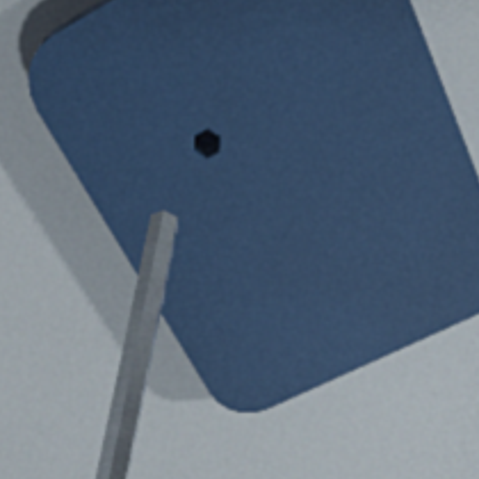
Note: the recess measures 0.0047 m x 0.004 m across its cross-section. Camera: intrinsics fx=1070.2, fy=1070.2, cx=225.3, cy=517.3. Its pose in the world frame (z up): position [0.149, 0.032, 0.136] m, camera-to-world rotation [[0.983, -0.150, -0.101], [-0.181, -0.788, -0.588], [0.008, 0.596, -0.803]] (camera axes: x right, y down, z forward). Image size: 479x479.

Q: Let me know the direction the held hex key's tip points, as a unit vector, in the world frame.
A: [0.20, 0.39, -0.90]
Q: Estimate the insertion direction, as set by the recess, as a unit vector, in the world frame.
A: [0.00, 0.00, -1.00]
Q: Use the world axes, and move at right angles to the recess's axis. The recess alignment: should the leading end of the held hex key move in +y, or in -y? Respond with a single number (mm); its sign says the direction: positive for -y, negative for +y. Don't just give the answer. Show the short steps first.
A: Move right ≈ 5.4 mm, along [0.97, -0.26, 0.00]
Move away from the camera ≈ 2.1 mm, along [-0.26, -0.97, 0.00]
y: 5.4 × -0.26 + 2.1 × -0.97 = -3.4 mm
Answer: 3.4
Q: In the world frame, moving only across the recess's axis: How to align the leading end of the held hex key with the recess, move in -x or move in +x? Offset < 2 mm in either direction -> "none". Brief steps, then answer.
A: Move right ≈ 5.4 mm, along [0.97, -0.26, 0.00]
Move away from the camera ≈ 2.1 mm, along [-0.26, -0.97, 0.00]
x: 5.4 × 0.97 + 2.1 × -0.26 = 4.7 mm
Answer: +x
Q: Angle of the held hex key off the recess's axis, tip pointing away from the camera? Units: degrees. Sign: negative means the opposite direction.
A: -25
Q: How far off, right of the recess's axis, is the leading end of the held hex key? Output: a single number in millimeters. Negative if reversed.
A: -5.4
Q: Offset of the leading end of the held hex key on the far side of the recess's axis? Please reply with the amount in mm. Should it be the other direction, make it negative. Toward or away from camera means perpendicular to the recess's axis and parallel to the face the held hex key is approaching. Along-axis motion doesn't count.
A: -2.1
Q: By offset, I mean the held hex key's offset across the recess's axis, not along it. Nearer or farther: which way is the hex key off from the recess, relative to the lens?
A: Nearer
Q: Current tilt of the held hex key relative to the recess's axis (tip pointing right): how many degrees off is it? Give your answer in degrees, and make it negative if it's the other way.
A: 6
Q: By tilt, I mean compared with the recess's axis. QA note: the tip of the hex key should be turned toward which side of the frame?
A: Left
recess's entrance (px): (206, 143)
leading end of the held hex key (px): (164, 220)
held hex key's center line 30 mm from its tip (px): (125, 410)
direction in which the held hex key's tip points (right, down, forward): [0.12, -0.87, 0.47]
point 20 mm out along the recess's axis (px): (205, 187)
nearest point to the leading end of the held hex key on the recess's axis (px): (204, 238)
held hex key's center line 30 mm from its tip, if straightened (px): (154, 324)
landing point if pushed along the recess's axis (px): (173, 128)
